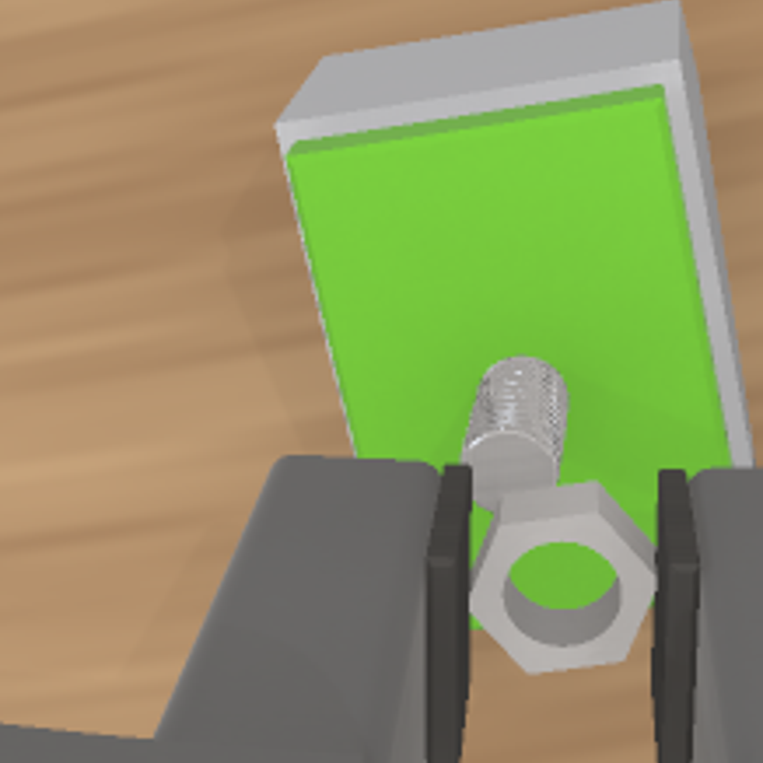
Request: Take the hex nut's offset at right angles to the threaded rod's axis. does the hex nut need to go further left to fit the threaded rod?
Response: yes
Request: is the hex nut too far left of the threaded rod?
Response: no
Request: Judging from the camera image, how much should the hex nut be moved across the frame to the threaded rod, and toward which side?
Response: 5.2 mm toward the left
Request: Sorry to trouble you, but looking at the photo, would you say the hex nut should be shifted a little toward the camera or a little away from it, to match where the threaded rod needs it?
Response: toward
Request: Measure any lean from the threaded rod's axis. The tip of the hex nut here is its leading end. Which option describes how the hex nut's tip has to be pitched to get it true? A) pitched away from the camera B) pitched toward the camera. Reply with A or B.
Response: B
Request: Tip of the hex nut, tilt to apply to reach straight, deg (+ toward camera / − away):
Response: 6.2°
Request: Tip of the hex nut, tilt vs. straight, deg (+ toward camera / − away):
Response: -6.2°
